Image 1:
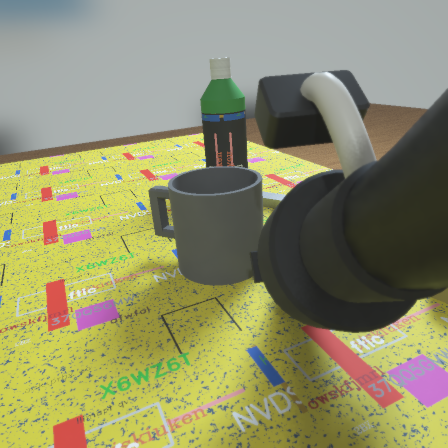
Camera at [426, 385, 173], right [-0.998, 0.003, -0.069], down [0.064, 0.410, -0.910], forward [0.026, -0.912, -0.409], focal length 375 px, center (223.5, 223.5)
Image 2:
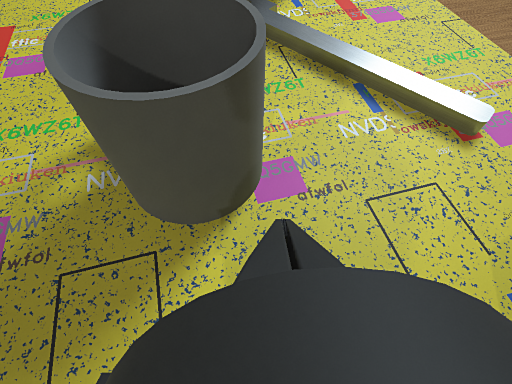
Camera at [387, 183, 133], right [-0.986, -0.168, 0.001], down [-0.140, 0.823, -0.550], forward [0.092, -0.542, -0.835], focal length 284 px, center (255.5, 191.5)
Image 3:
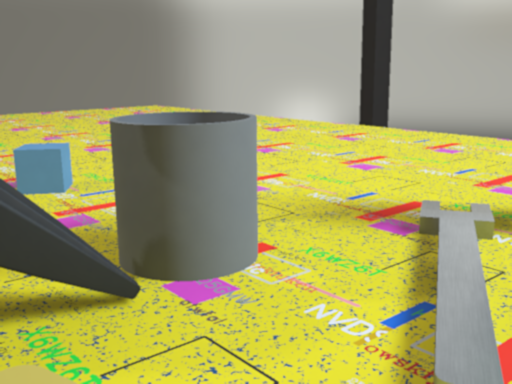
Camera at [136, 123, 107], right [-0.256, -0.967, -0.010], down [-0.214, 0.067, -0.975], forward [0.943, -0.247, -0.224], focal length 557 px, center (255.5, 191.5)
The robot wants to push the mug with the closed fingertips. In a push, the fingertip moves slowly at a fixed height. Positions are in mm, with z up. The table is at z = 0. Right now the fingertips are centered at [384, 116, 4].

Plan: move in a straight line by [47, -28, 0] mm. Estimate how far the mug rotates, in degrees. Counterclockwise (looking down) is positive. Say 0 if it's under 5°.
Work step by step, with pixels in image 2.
The push goes from [282, 223] to [206, 168].
In image 2, it goes mostly left.
The center of mass is at [176, 118]. Projected to the push's height, it's at [187, 156].
The push's line passes through the center of mass.
Pushing left, through the center of mass, slides it with almost no turn.
Answer: 0
